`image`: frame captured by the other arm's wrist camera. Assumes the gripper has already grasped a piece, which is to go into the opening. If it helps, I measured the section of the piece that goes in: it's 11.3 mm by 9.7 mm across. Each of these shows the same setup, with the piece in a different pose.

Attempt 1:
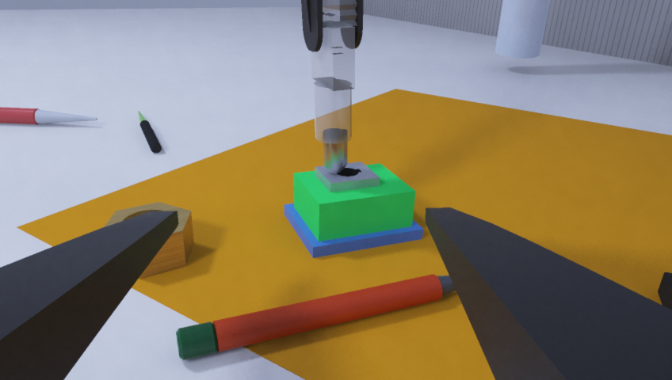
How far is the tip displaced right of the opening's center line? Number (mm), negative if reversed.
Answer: -6.0
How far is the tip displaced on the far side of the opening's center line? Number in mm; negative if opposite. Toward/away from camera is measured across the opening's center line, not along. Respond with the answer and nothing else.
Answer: -0.4
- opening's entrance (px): (346, 172)

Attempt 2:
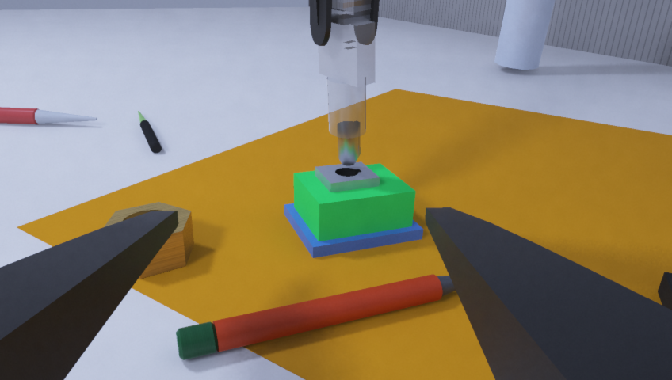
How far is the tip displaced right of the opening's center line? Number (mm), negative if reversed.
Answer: 0.5
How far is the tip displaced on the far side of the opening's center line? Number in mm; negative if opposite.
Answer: 4.0
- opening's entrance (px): (346, 172)

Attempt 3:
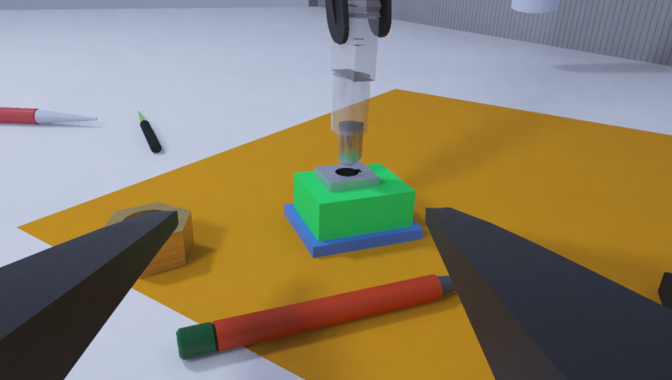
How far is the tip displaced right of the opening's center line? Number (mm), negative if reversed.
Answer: 0.2
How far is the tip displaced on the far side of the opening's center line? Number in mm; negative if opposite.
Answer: 0.0
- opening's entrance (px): (346, 172)

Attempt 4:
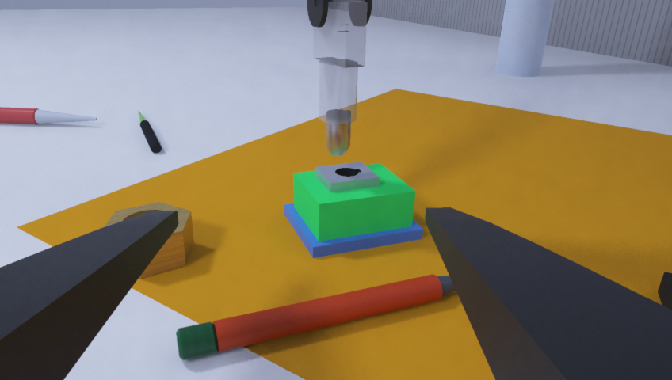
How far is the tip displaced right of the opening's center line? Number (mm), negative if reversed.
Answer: -5.0
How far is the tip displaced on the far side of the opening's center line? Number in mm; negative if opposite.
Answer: -2.1
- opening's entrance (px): (346, 172)

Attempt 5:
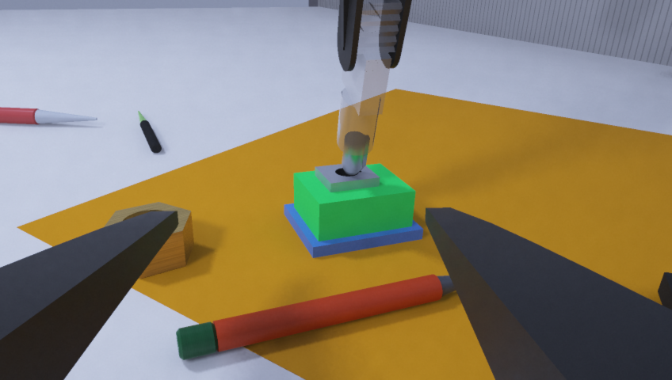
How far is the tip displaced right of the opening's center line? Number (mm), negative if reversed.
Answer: 2.0
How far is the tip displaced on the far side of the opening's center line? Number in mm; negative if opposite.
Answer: -0.9
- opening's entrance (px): (346, 172)

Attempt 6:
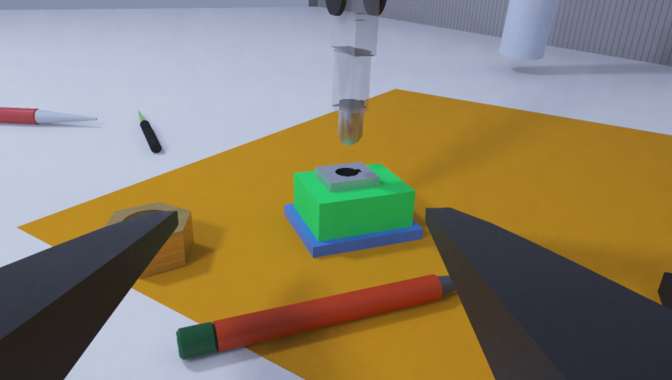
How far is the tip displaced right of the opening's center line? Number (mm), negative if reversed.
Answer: 0.0
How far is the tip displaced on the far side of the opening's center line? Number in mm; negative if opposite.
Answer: 0.0
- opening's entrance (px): (346, 172)

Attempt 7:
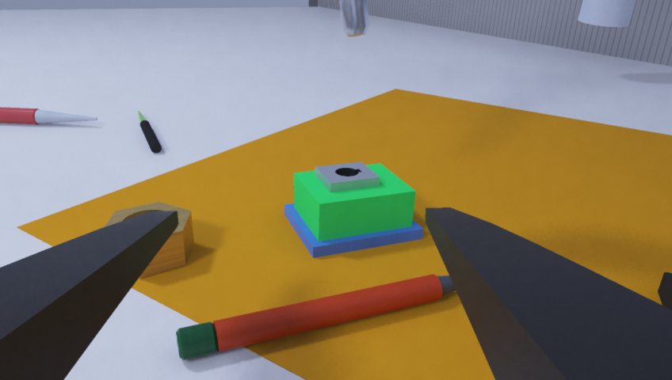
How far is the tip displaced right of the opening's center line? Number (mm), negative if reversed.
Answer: 0.9
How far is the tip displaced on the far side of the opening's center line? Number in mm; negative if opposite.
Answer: -1.9
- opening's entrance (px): (346, 172)

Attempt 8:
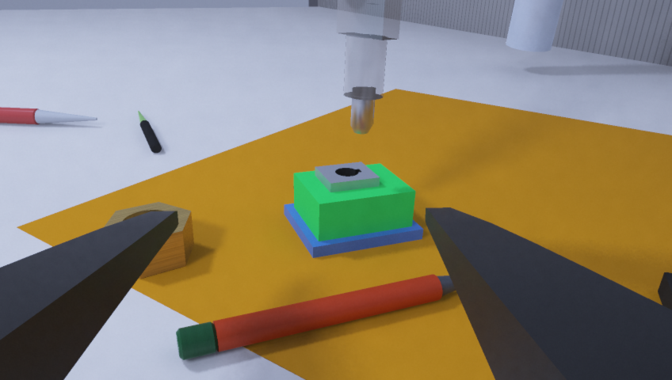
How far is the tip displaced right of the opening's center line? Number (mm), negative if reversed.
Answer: 5.5
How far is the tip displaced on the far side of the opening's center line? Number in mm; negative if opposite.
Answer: -4.4
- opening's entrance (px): (346, 172)
